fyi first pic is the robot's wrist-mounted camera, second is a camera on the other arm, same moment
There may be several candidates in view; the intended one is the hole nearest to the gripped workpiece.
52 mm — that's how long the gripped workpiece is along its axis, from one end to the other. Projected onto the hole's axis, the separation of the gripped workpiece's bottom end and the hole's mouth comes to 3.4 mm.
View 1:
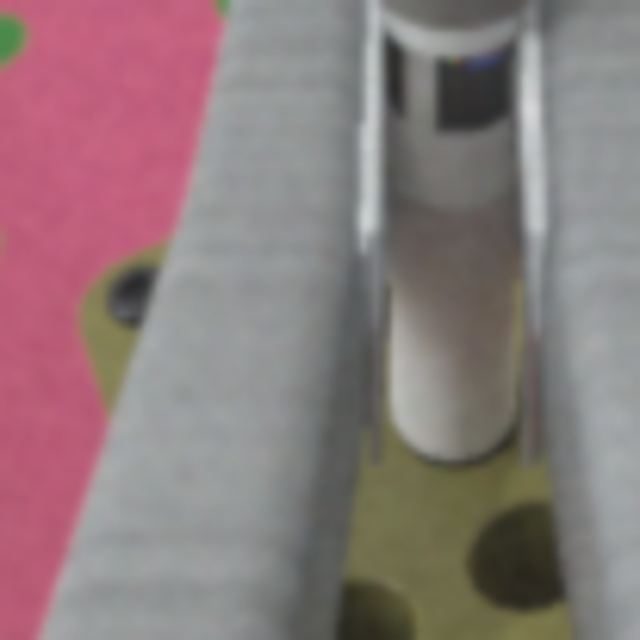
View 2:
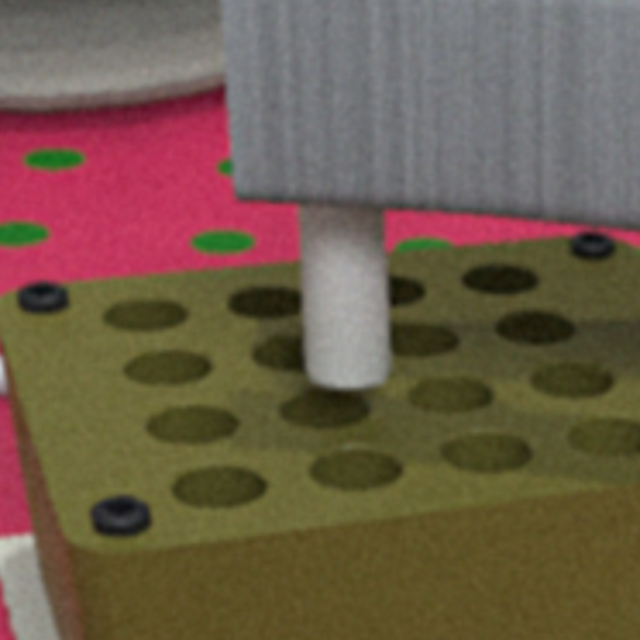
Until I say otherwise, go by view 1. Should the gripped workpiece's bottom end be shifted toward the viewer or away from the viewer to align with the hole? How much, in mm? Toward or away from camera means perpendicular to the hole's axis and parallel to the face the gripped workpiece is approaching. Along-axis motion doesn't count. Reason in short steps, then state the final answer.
View 1: bottom at (453, 415), hole at (465, 414)
View 2: bottom at (348, 378), hole at (324, 407)
Let g be the gap along the axis, d the offset away from view 1's camera, and s the offset to the right in view 1
s ≈ -0.8 mm
In view 1 it looks 0.2 mm out along the axis: 0.64 g + 0.76 d = 0.2
In view 2 it looks 2.8 mm out along the axis: 0.9 g - 0.04 d + 0.44 s = 2.8
Solving: g = 3.4 mm, d = -2.6 mm
=> 2.6 mm away
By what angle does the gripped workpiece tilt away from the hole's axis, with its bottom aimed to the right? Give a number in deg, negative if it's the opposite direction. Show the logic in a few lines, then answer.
Bottom at (453, 415)
30 mm back along its center line: (453, 111)
If it were straight, that would be at (349, 120)
The difference has a component of 101.7 px to the right
At about 16.02 px/mm, that's 101.7 / 16.02 = 6.3 mm
Its tail end leans asin(6.3 / 30) = 12° that way, so its bottom points to the left
=> -12
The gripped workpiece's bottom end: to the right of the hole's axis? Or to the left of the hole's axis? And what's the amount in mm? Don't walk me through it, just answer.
0.8 mm left
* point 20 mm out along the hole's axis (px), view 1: (401, 230)
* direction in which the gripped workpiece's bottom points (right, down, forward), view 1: [0.00, 0.74, 0.67]
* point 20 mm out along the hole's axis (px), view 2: (309, 218)
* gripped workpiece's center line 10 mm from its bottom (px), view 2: (344, 278)
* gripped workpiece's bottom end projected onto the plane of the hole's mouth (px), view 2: (350, 409)
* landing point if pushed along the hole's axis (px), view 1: (464, 445)
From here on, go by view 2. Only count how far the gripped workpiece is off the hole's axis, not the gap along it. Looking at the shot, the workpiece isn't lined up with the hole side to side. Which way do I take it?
Left
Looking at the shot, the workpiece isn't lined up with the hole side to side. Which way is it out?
Right
